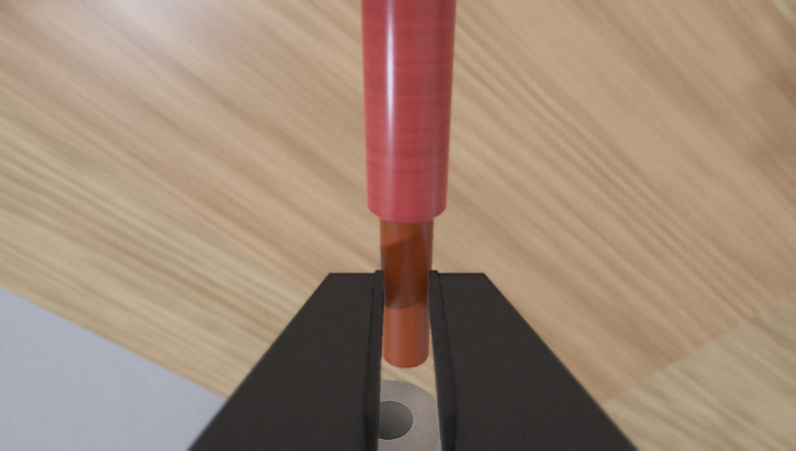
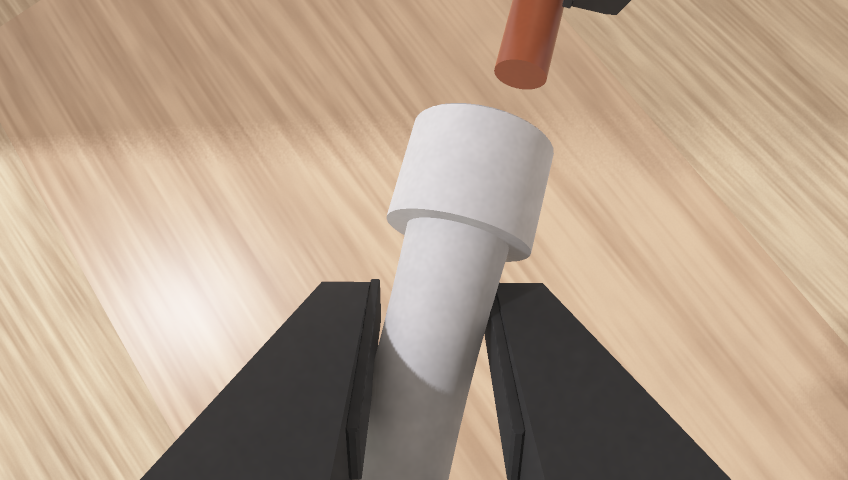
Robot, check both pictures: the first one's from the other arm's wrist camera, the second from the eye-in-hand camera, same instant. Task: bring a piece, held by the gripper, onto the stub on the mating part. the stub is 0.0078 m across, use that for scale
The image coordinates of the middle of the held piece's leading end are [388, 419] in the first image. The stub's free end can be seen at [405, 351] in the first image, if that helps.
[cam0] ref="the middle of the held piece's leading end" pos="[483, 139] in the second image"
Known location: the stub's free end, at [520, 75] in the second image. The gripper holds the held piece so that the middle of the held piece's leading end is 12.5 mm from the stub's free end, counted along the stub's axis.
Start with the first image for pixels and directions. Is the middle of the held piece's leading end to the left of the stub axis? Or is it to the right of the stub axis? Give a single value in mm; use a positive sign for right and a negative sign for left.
-2.9

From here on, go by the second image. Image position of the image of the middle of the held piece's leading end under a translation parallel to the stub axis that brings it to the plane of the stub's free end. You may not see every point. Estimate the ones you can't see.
[504, 59]

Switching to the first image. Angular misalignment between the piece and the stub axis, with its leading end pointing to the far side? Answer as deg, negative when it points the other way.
+1

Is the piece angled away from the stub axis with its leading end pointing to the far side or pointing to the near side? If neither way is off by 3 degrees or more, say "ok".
ok

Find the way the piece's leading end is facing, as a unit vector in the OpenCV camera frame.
[0.00, -0.88, -0.47]

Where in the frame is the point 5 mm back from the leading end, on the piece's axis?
[388, 439]

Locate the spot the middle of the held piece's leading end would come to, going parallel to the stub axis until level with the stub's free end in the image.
[387, 364]

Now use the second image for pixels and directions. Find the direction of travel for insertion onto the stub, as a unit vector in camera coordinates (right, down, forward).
[0.26, -0.94, 0.23]

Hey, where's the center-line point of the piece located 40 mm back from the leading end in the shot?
[405, 437]

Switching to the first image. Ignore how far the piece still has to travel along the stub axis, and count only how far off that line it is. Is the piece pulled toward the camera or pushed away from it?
pulled

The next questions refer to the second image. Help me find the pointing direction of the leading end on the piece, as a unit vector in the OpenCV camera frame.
[0.26, -0.94, 0.24]

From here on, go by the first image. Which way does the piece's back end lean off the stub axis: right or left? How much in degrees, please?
0 degrees

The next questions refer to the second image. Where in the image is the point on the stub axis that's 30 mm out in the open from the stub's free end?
[471, 270]
